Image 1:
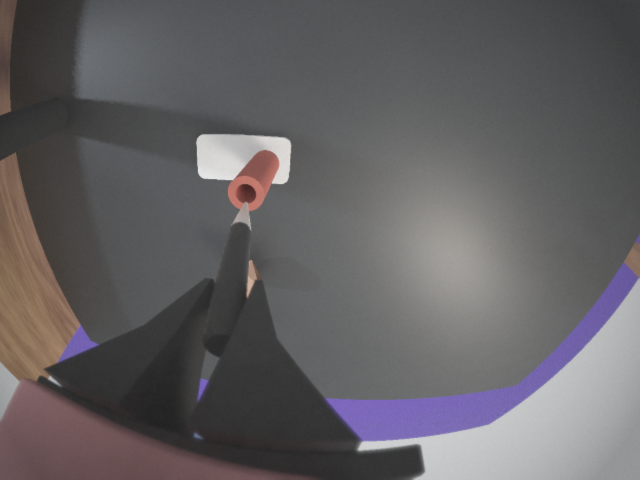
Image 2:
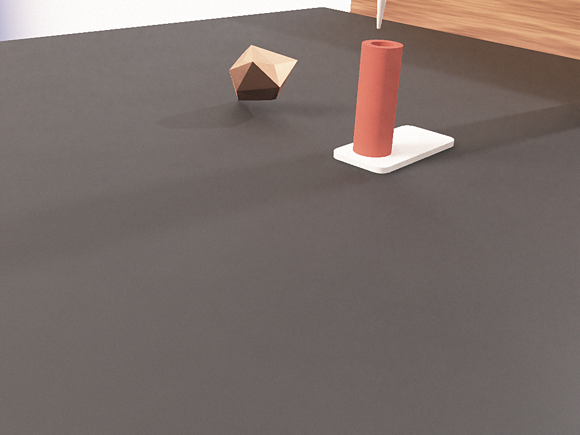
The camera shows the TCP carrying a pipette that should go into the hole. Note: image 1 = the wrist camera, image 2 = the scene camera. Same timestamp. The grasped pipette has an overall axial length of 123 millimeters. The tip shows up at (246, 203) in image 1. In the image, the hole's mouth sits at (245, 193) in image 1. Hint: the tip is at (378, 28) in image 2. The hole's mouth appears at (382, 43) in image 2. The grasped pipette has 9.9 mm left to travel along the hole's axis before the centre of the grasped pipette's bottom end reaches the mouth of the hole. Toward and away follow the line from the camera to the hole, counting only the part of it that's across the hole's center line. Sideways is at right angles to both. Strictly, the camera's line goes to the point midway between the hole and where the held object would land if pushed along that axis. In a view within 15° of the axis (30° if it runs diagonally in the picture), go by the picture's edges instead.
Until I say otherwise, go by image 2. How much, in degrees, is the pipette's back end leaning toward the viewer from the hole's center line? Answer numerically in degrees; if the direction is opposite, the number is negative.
14

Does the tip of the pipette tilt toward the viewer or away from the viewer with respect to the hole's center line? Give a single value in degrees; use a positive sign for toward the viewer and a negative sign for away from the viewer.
-14

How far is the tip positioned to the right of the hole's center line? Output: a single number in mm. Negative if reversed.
-3

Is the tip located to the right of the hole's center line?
No

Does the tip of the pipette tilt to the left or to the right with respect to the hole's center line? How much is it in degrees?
Left, 1°
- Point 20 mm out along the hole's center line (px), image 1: (237, 206)
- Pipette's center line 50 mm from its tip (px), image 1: (240, 233)
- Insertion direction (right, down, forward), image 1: [0.01, -0.54, 0.84]
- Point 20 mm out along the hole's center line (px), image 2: (385, 11)
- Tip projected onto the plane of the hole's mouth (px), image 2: (377, 43)
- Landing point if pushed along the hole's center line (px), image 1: (249, 197)

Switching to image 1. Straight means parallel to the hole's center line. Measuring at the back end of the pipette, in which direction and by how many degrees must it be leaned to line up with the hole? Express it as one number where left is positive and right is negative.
+5°

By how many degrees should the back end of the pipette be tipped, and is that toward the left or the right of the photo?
5°, toward the left.

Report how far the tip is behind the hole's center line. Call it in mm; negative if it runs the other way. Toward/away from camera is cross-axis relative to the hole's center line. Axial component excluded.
1

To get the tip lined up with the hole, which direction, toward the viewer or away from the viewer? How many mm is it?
Toward, 1 mm
